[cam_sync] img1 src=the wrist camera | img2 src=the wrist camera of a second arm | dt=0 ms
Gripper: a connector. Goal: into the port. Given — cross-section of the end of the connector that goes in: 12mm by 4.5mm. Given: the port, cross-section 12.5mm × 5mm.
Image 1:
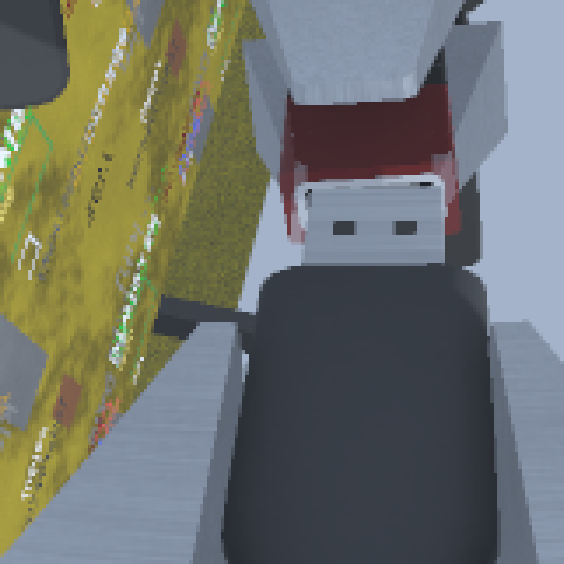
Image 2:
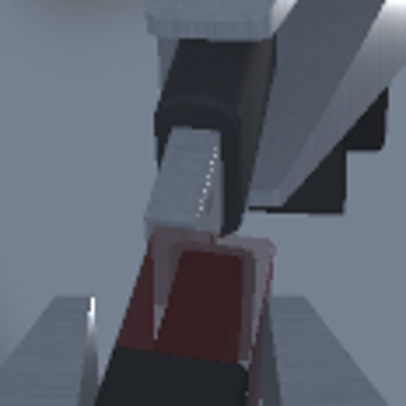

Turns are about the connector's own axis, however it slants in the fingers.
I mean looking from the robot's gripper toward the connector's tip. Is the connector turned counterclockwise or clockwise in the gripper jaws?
counterclockwise

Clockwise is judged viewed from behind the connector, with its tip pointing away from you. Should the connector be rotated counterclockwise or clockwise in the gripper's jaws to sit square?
clockwise

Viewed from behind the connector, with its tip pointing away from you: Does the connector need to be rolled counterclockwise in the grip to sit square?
no
